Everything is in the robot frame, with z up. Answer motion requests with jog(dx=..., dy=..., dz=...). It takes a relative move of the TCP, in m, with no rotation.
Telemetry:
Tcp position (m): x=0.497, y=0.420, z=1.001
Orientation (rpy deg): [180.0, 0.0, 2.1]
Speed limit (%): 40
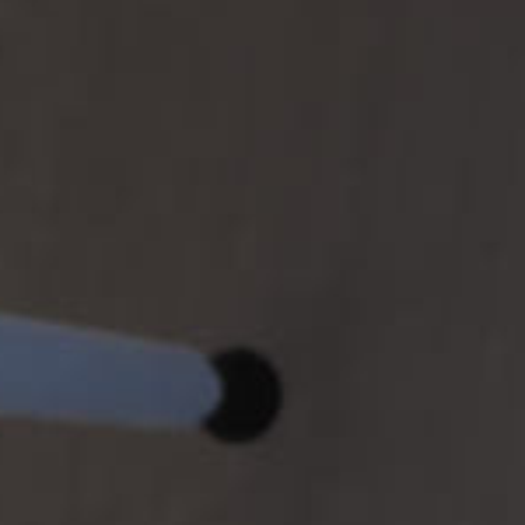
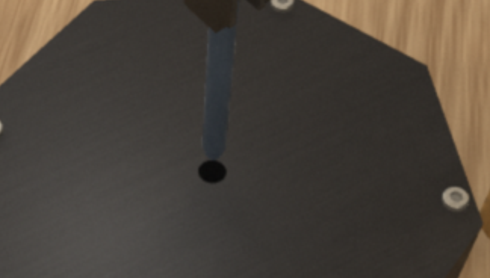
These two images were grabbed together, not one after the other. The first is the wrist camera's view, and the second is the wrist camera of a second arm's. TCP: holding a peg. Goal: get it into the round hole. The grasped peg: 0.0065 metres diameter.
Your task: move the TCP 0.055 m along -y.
jog(dx=0.000, dy=-0.055, dz=0.000)
